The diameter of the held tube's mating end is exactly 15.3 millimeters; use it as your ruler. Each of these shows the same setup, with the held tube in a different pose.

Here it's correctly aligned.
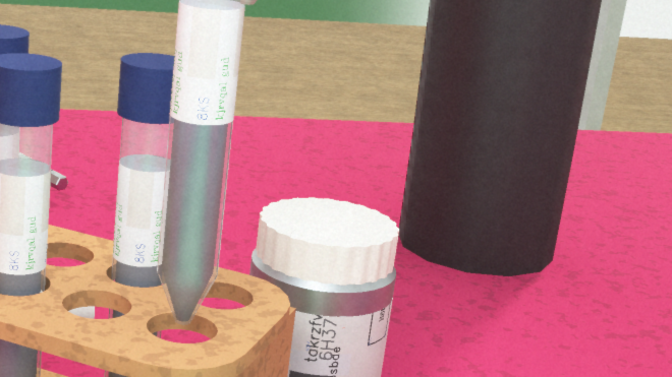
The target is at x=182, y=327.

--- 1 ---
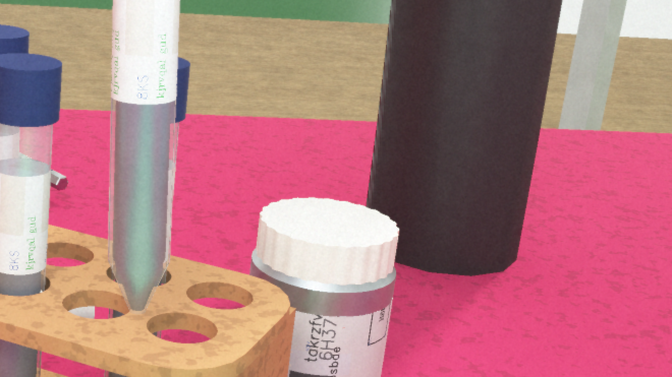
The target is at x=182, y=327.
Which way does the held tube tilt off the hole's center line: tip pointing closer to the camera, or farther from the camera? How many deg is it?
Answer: 2 degrees closer
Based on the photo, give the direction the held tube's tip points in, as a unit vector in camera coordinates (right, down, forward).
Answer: [-0.03, 0.95, 0.31]

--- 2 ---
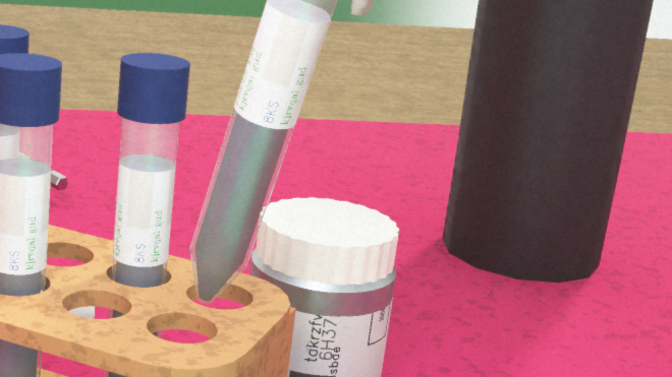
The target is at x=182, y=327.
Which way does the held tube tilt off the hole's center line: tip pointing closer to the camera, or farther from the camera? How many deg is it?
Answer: 7 degrees farther
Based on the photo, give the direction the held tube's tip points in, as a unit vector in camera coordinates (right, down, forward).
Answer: [-0.25, 0.85, 0.46]
